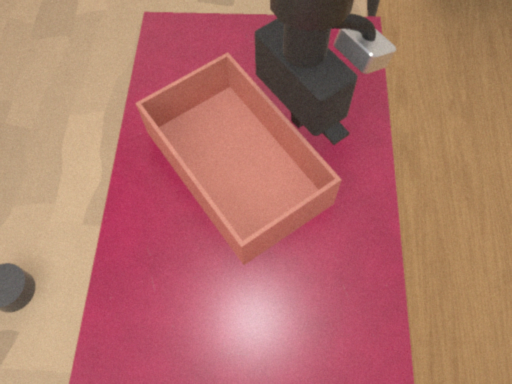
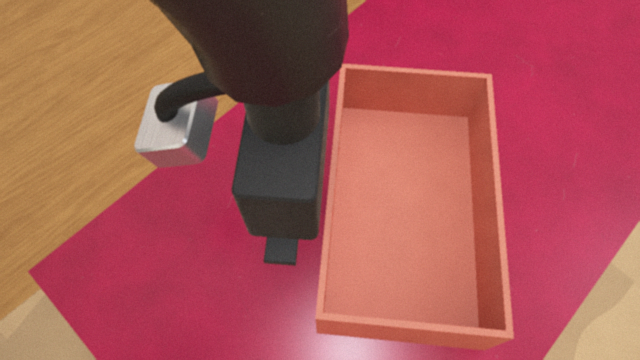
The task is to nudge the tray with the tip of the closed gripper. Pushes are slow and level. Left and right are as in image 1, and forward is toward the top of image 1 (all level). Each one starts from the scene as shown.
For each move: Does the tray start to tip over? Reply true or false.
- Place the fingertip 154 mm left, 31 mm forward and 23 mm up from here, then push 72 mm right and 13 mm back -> false
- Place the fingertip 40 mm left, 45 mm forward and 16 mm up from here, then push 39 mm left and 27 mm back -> false
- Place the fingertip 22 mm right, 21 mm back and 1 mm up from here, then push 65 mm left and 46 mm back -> false
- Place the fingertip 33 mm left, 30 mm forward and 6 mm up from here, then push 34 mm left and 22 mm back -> false
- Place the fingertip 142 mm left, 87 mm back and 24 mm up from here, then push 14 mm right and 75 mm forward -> false
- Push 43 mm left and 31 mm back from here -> false
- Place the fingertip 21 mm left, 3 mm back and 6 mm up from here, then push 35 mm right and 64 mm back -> false
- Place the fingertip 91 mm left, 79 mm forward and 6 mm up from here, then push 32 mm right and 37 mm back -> false
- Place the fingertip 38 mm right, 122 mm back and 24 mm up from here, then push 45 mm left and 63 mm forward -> false
